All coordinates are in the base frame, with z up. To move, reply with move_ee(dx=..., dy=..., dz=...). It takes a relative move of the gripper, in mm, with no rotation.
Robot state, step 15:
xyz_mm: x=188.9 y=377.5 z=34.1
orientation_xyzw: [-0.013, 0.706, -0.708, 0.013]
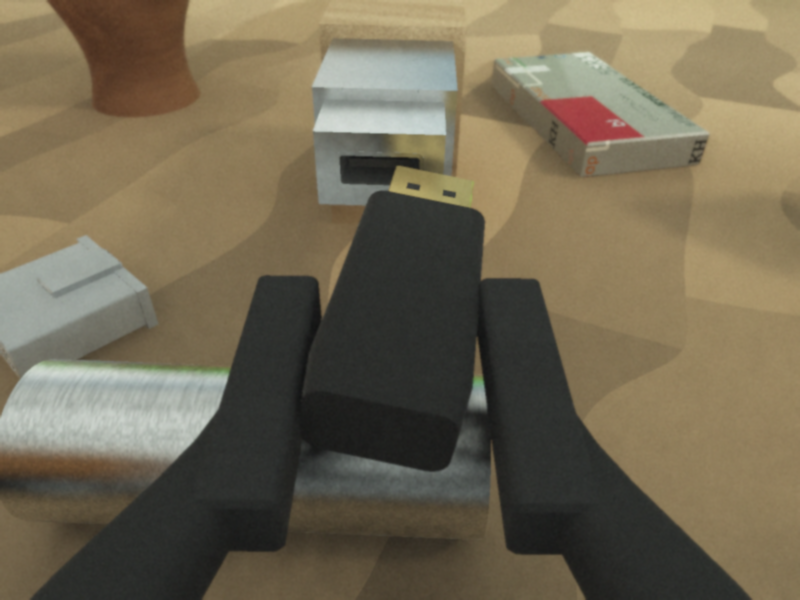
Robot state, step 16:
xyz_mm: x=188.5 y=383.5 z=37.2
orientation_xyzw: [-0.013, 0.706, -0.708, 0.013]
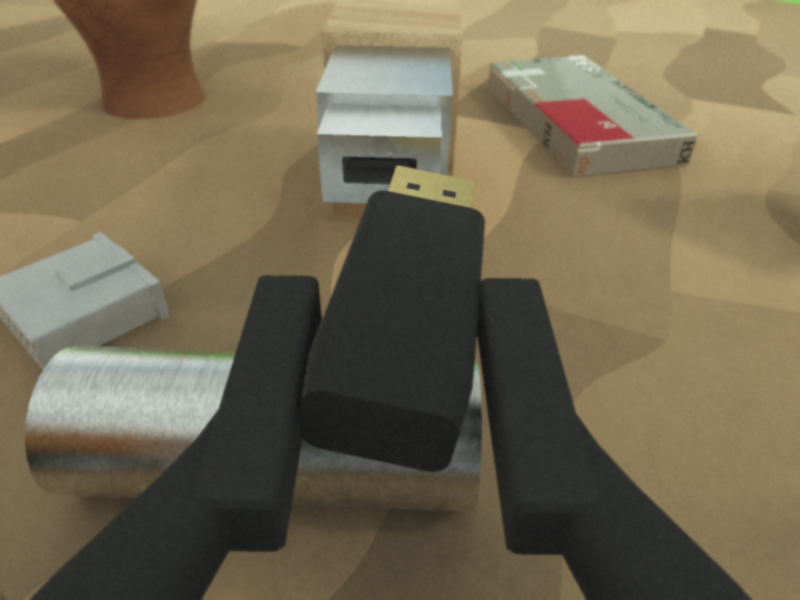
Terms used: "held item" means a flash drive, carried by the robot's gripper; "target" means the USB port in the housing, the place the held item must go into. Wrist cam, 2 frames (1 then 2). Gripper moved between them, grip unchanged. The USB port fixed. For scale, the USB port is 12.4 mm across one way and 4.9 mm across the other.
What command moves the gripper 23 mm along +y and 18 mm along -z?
move_ee(dx=0.0, dy=23.0, dz=-18.0)
